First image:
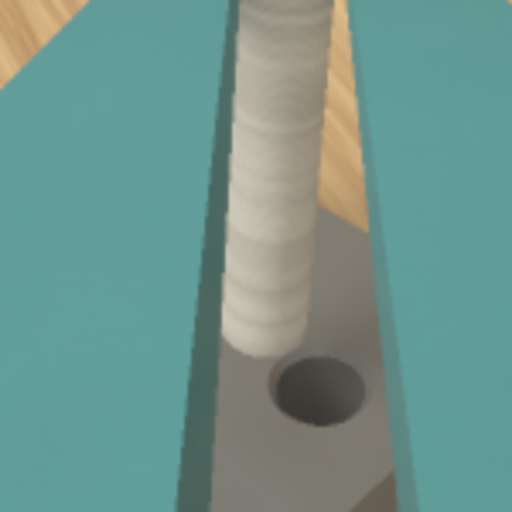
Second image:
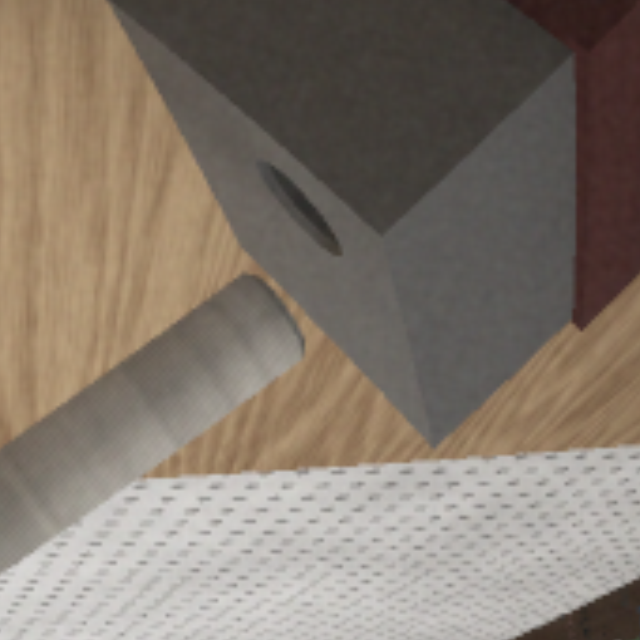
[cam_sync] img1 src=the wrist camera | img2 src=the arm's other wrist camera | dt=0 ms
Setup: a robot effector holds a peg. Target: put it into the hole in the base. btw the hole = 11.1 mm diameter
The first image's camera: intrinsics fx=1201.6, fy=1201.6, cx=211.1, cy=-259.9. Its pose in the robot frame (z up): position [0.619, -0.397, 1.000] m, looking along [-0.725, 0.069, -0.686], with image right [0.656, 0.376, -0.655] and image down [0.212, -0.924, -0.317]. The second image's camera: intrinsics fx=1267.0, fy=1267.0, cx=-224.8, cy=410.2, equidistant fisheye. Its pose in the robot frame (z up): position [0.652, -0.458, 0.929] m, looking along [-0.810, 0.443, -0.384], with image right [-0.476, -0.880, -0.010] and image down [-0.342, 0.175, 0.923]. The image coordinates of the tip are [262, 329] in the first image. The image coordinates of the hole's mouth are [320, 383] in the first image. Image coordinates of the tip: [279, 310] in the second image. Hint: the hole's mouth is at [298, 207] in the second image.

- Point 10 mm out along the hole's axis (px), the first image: [317, 316]
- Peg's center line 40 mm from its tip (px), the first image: [282, 41]
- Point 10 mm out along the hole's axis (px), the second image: [227, 271]
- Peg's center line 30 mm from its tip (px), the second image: [45, 480]
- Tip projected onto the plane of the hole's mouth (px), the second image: [337, 258]
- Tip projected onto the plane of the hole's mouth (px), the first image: [265, 384]
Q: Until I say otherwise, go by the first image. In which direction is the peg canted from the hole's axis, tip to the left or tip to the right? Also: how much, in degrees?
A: Left, 6°
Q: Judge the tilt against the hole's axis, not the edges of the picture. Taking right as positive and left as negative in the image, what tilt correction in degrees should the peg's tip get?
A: 6°
